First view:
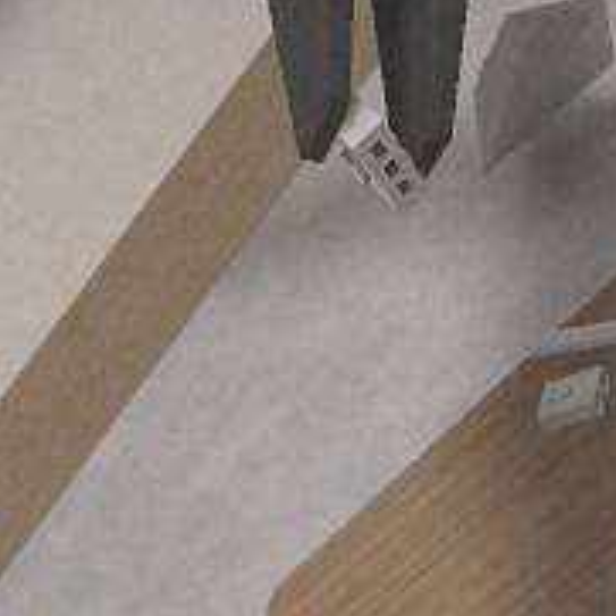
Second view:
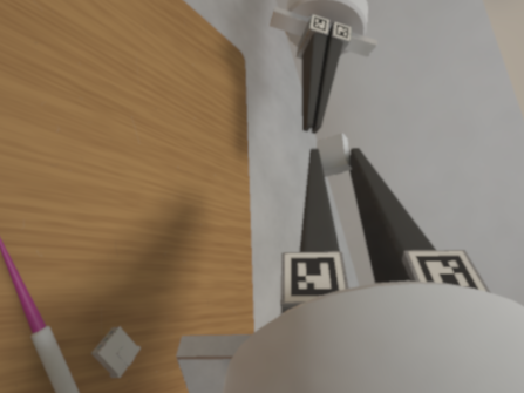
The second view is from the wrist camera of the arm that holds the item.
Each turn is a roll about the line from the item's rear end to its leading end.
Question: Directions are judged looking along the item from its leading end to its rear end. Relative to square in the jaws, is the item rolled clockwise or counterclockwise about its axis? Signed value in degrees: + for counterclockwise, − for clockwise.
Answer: -31
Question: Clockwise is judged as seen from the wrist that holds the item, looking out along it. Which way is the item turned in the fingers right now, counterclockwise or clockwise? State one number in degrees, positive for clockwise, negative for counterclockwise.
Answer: -31
